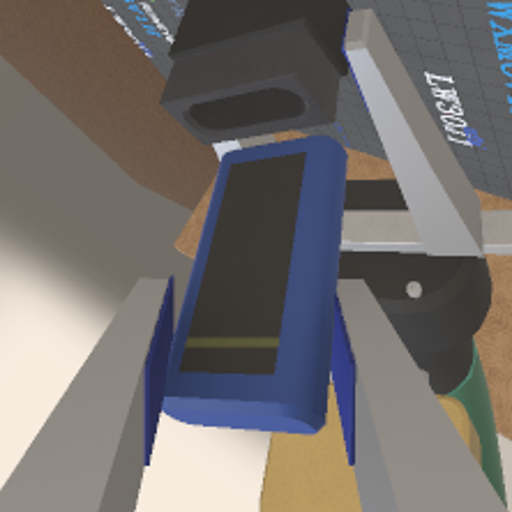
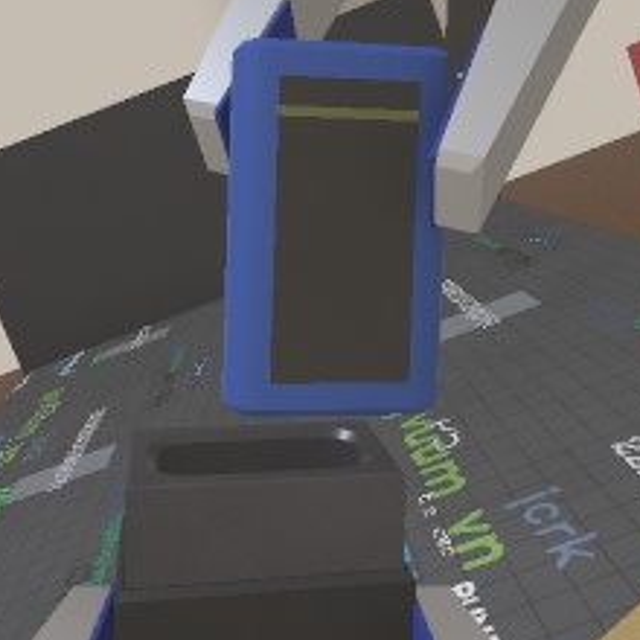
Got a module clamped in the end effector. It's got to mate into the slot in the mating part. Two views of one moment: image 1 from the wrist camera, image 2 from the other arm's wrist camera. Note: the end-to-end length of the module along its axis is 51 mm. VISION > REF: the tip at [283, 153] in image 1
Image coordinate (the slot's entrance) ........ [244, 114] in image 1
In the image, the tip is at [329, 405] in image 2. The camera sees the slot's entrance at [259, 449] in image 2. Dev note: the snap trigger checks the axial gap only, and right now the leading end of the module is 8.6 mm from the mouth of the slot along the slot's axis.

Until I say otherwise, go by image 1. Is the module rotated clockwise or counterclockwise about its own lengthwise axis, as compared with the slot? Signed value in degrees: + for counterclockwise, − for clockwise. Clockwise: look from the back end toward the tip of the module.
-1
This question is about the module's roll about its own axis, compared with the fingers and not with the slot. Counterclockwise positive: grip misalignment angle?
+31°
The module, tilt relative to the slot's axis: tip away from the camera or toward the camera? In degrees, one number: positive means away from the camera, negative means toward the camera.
3
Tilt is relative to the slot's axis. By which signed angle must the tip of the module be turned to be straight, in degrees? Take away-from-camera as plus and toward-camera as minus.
-3°
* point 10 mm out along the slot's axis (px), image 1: [235, 150]
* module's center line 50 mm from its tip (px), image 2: [341, 56]
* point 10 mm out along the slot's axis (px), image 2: [260, 385]
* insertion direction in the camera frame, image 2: [-0.01, 1.00, 0.09]
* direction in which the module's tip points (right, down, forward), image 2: [-0.03, 1.00, 0.04]
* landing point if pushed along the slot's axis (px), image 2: [328, 463]
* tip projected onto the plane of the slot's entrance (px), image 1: [288, 121]
